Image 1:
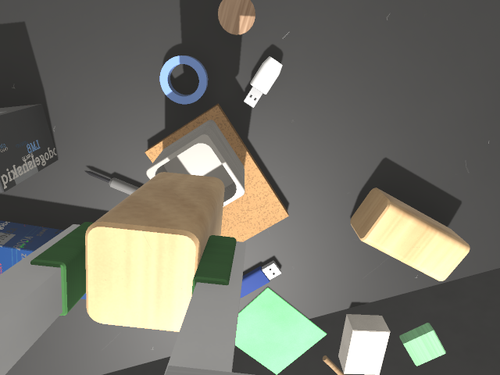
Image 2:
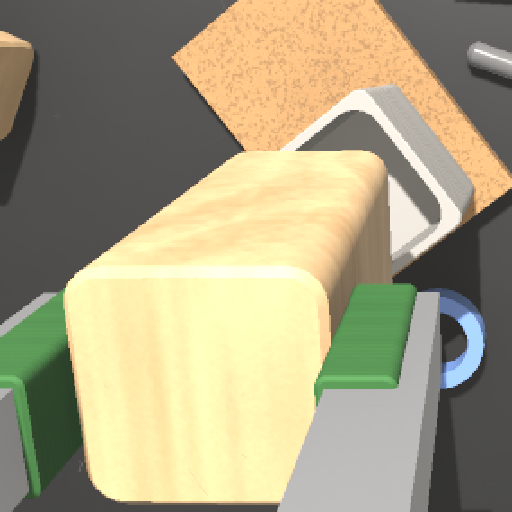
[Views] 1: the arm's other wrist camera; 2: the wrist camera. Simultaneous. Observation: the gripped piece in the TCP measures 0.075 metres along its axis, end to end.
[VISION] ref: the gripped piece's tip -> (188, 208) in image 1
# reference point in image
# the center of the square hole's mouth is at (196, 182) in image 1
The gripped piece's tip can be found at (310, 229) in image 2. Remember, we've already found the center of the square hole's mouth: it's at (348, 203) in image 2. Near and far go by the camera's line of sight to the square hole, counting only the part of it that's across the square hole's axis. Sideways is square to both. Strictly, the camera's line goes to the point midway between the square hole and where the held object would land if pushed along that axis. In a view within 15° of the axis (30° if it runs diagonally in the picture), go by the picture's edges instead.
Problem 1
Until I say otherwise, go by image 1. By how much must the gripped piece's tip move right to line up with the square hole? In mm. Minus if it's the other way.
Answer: -0.3
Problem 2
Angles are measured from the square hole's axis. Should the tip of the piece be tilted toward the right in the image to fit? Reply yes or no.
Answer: no
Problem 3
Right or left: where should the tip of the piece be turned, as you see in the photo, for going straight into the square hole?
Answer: left
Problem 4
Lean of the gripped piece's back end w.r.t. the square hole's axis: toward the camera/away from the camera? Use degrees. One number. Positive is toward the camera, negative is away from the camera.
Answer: 5
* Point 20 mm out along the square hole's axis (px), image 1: (191, 195)
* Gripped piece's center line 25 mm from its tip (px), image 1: (176, 225)
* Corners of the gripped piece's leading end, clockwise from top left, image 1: (156, 172), (223, 179), (218, 241), (154, 235)
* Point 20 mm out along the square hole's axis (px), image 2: (330, 217)
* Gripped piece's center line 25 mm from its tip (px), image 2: (284, 268)
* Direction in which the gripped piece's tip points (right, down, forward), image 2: [0.03, -0.25, 0.97]
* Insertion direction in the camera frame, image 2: [0.10, -0.15, 0.98]
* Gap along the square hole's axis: 36.6 mm
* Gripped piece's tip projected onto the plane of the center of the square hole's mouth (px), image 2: (347, 201)
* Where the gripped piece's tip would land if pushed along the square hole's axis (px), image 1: (196, 183)
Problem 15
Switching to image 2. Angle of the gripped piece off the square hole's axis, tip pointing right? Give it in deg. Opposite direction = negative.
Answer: -4
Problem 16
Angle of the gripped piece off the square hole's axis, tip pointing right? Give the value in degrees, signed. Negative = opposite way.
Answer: -4
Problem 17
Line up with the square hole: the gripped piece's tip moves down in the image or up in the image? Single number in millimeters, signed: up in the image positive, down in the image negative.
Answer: -0.5
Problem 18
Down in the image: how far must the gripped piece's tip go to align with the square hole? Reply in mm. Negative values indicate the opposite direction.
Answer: 0.5
